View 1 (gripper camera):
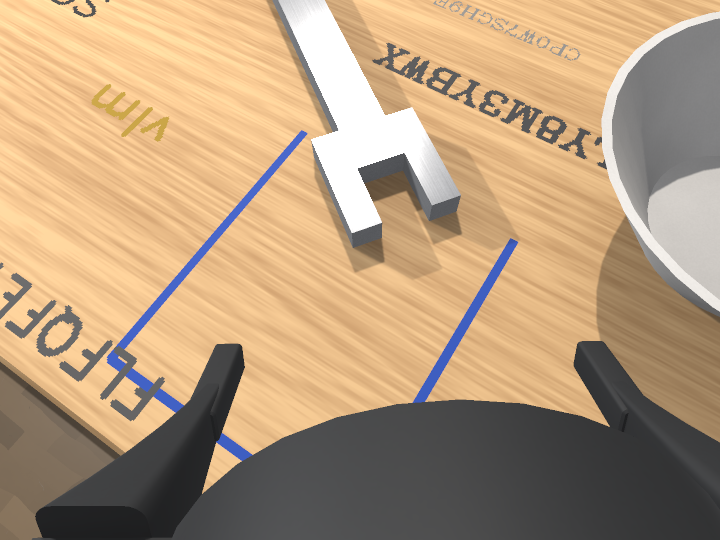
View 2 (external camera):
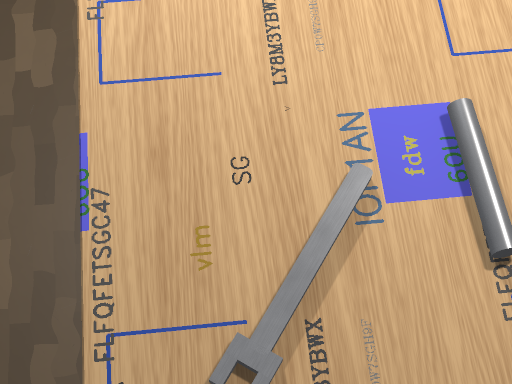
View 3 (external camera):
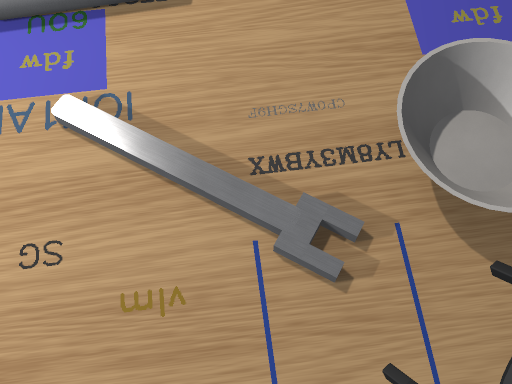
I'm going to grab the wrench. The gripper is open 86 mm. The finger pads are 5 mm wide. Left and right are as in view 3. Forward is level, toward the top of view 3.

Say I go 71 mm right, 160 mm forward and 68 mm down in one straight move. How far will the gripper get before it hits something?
About 48 mm
